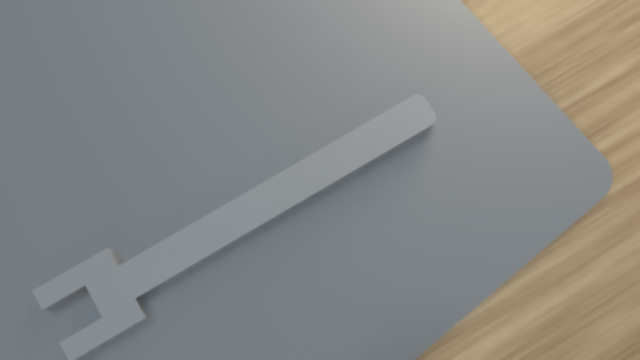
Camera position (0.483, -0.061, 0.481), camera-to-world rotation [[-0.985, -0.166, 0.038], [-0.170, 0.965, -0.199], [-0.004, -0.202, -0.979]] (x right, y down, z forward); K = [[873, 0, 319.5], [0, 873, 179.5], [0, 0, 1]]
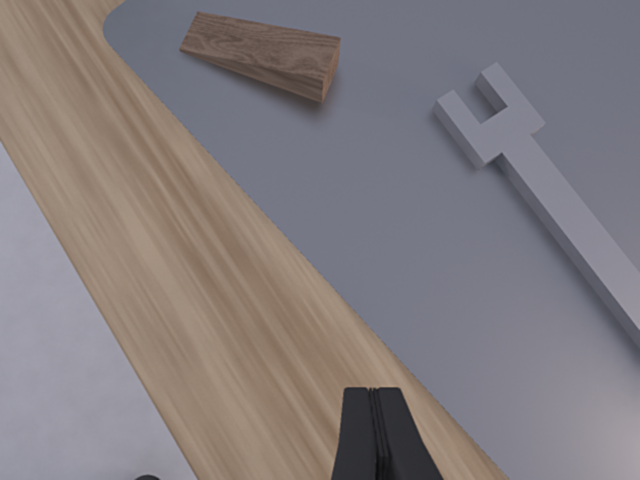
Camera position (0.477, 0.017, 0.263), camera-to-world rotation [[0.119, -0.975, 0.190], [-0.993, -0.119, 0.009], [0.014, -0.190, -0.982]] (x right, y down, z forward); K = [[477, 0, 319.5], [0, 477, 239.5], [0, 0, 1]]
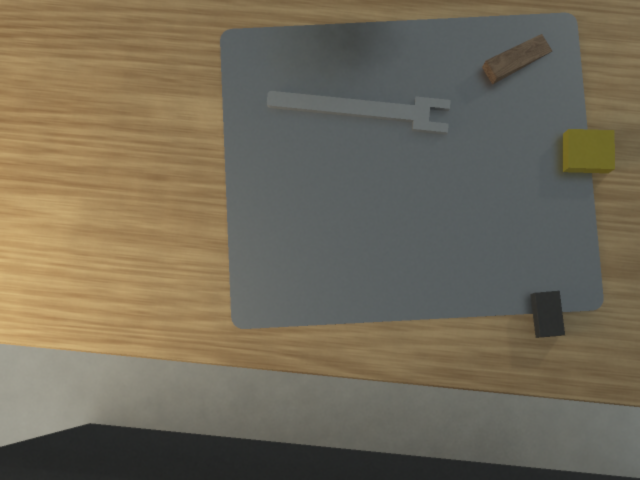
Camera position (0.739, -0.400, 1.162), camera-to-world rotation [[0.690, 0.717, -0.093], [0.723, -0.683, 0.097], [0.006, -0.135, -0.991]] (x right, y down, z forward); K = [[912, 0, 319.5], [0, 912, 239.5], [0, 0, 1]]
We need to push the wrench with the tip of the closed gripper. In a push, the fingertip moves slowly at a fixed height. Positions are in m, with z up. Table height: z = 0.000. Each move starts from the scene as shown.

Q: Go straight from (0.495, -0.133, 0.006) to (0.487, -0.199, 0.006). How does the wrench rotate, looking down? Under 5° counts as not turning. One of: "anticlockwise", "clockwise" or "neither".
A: anticlockwise

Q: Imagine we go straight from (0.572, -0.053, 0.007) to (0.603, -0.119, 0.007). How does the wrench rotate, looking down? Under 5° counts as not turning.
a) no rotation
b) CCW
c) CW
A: c
